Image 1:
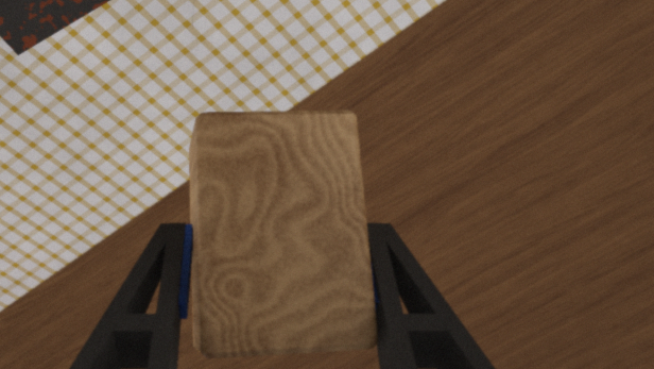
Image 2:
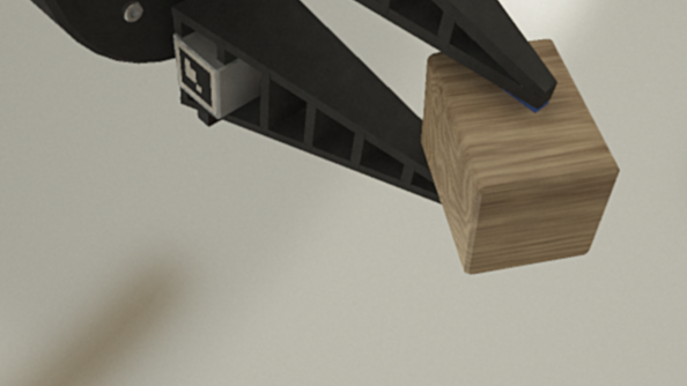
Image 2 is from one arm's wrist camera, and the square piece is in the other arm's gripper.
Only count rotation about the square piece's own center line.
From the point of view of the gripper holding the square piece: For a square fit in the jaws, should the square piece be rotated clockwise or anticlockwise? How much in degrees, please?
anticlockwise, 7°

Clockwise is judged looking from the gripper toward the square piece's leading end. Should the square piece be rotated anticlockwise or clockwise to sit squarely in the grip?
anticlockwise

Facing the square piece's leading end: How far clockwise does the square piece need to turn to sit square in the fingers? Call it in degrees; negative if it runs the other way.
+7

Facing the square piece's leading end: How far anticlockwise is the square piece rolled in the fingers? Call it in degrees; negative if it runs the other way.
+7
